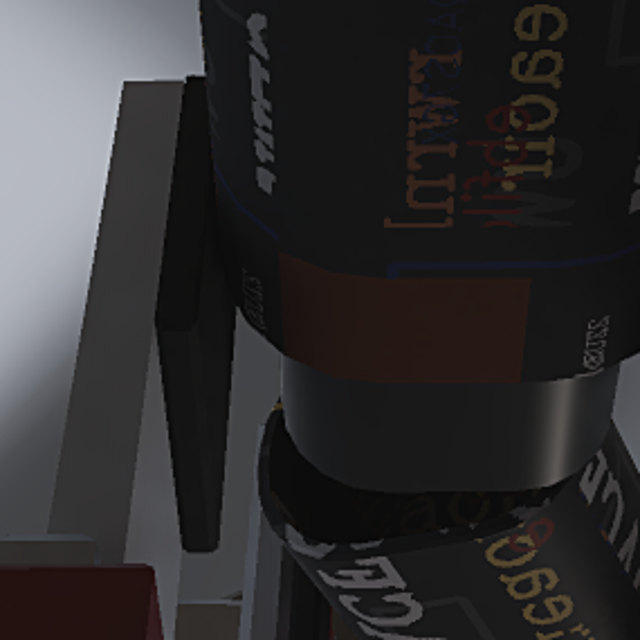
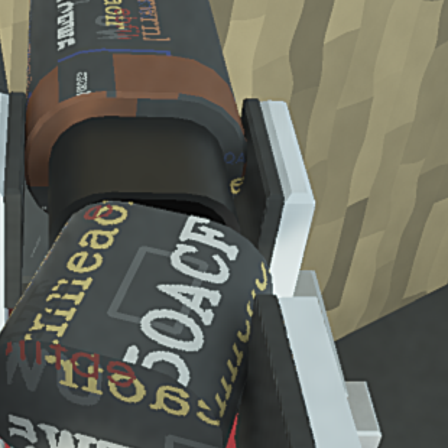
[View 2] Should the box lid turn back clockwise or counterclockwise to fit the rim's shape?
clockwise
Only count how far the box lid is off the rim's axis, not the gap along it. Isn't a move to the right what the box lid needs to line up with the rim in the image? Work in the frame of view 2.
No
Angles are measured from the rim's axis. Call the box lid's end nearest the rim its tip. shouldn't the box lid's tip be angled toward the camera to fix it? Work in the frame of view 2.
yes
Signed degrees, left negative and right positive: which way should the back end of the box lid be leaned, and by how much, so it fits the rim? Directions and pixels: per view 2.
+21°
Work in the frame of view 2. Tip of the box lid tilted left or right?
Right
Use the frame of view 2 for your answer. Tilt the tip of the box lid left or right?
Left
